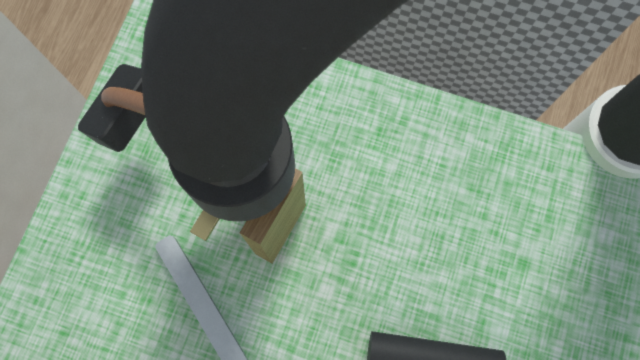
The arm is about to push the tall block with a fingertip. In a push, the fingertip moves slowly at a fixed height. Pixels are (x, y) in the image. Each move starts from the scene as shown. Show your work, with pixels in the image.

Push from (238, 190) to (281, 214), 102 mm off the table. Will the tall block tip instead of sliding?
Center of mass: (276, 217)
The push is 102 mm up, and the edge of the base is 9 mm past the center of mass.
Tipping takes table friction over about 0.1, and most tables have more.
Answer: Yes.

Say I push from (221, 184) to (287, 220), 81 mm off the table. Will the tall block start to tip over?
Center of mass: (276, 217)
The push is 81 mm up, and the edge of the base is 9 mm past the center of mass.
Tipping takes table friction over about 0.1, and most tables have more.
Answer: Yes.
